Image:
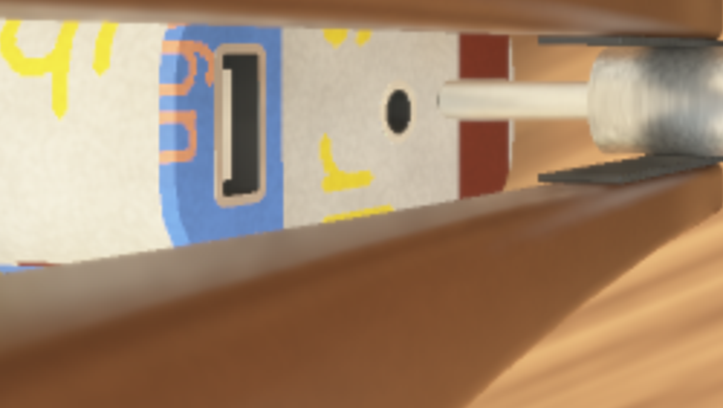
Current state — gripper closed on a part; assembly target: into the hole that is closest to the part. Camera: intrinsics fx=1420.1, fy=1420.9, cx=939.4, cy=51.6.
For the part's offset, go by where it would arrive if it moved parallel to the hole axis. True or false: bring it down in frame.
True
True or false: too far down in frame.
False
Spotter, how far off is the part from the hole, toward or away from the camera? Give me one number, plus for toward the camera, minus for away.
+1.2 mm
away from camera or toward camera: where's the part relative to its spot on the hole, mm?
toward camera, 1.2 mm
